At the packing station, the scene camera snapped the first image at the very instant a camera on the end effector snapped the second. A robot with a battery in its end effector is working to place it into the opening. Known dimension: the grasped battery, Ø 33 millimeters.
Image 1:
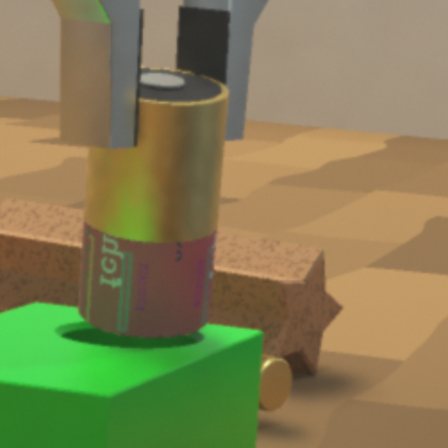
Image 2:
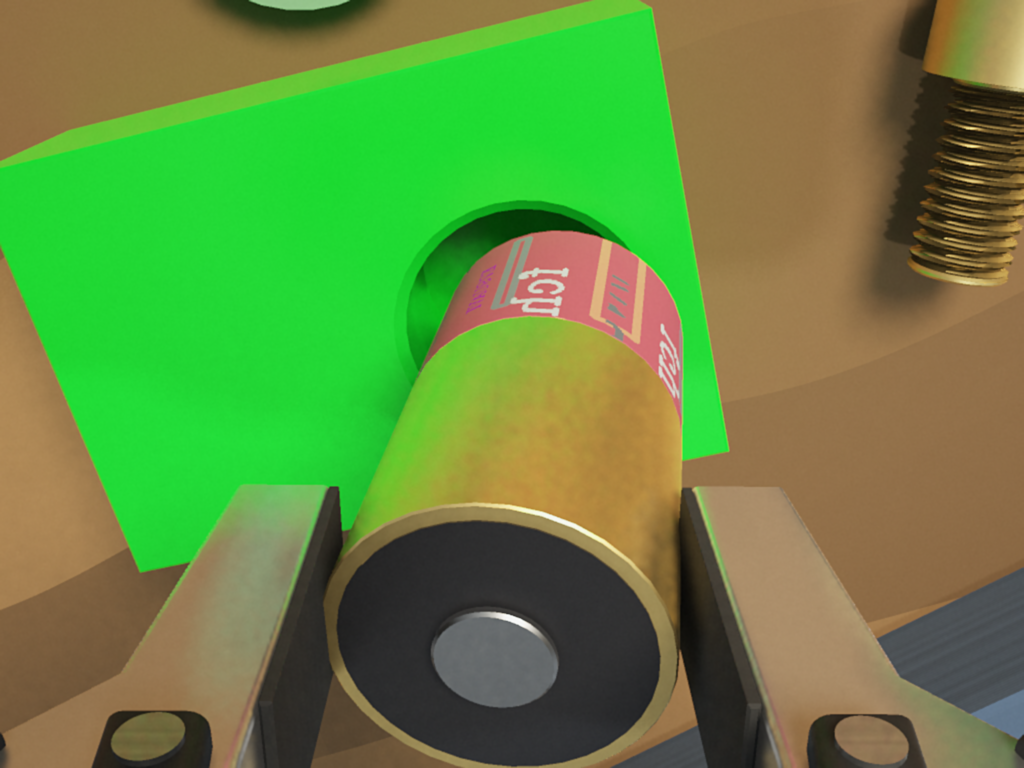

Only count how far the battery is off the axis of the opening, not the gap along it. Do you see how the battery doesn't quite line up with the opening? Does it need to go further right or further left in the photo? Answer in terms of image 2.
It needs to go further left.
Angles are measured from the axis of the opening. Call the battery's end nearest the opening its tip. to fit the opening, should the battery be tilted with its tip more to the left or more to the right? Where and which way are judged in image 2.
left
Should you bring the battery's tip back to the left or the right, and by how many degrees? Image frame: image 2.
The left, 9°
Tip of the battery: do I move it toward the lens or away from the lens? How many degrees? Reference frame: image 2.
Away from the lens, 7°
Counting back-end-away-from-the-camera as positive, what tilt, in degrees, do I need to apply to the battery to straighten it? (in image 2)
-7 degrees
